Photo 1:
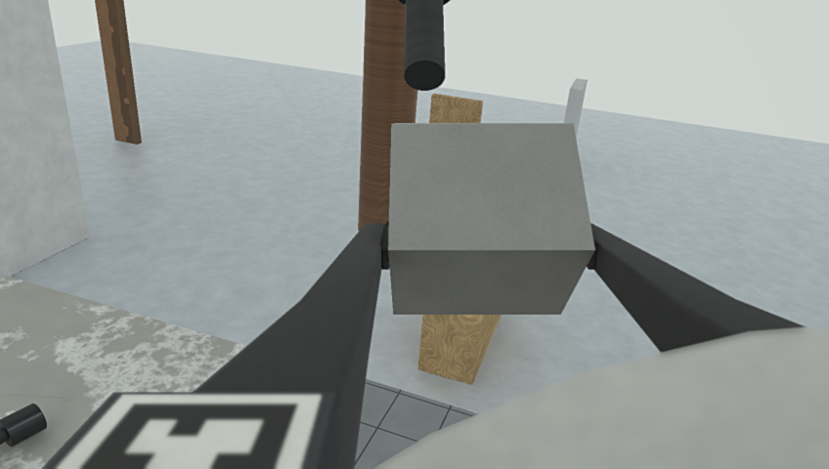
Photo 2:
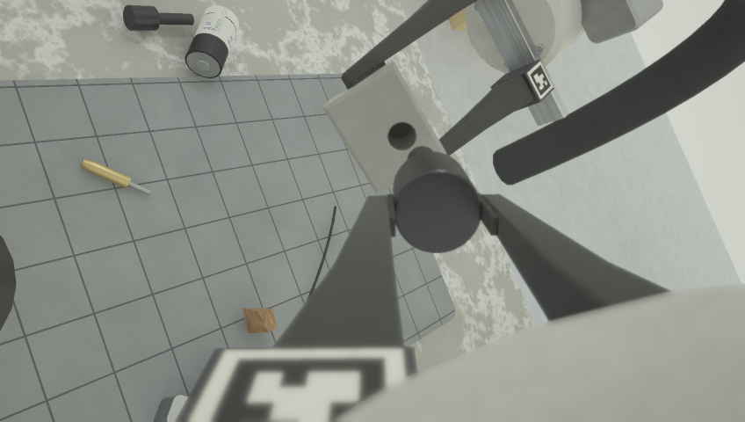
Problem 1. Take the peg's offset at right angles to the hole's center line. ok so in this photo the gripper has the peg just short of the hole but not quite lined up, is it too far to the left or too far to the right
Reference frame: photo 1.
too far to the left
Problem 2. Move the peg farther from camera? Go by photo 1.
Yes
